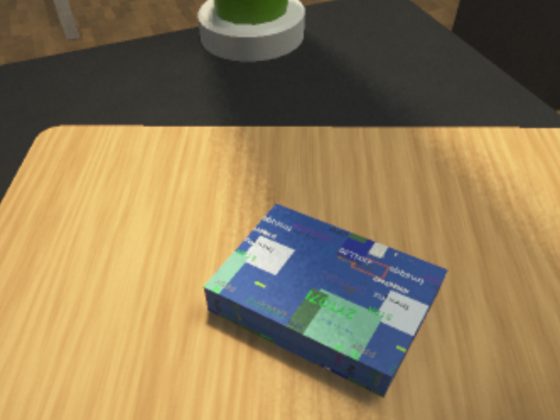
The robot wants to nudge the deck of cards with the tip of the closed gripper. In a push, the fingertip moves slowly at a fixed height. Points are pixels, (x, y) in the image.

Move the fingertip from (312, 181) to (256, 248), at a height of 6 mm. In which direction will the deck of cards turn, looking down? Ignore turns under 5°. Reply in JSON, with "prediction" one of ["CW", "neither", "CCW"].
{"prediction": "CCW"}
